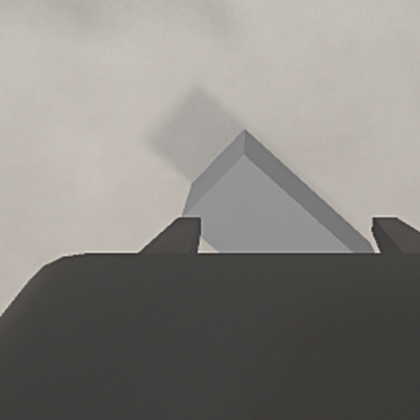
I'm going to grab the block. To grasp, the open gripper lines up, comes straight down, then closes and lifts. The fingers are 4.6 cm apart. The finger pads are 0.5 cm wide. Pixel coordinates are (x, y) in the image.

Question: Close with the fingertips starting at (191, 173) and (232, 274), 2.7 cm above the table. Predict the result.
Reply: It slips out as the fingers close.
